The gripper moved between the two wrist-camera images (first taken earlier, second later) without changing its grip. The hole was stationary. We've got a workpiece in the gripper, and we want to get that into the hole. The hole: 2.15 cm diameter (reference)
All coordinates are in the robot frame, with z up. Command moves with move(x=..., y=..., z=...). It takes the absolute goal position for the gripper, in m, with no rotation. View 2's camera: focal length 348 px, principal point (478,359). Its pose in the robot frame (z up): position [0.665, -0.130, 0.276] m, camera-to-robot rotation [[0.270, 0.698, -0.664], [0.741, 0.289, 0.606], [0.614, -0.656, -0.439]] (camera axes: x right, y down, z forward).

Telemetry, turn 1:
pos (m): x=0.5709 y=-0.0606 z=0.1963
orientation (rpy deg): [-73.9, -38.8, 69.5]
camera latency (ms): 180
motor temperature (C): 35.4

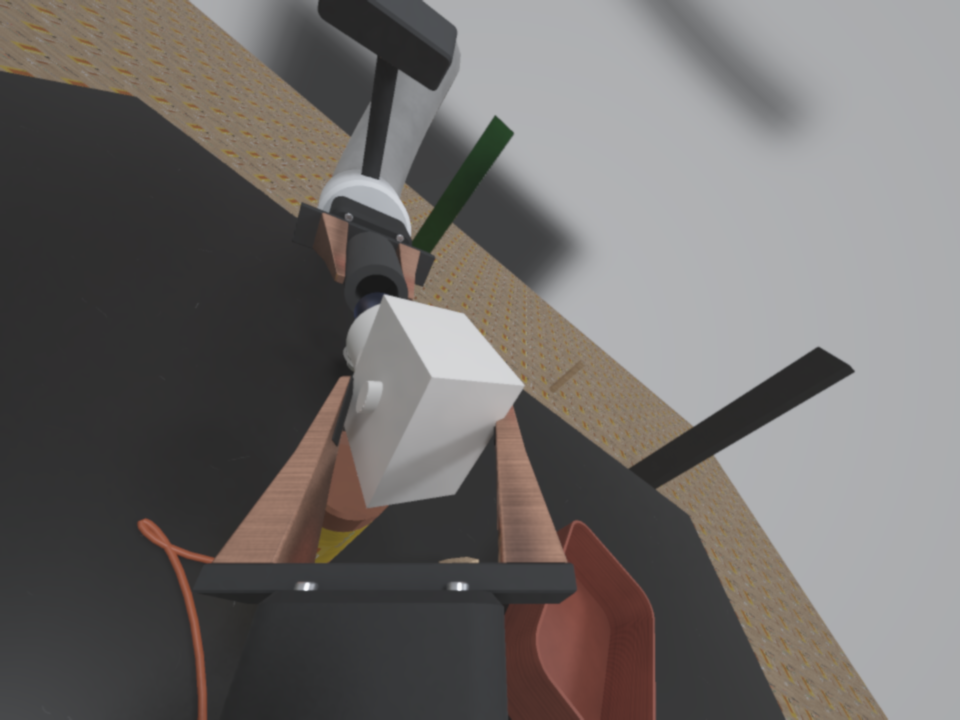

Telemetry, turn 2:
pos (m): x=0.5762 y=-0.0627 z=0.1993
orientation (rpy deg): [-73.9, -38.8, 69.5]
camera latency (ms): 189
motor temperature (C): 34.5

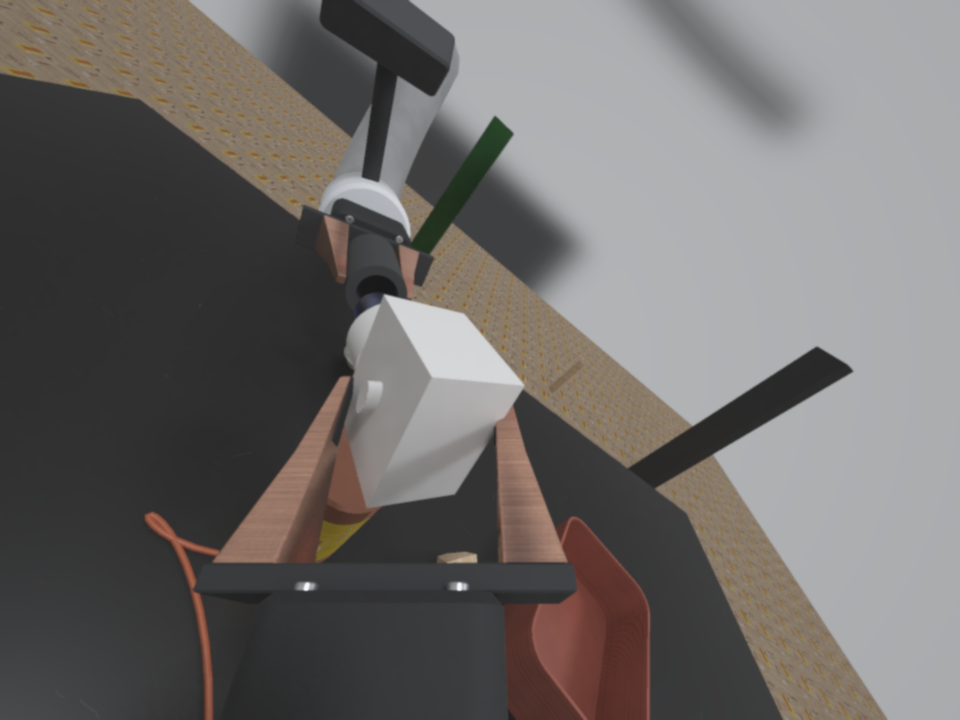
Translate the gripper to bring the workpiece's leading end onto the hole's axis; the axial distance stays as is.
move(x=0.5762, y=-0.0608, z=0.2004)
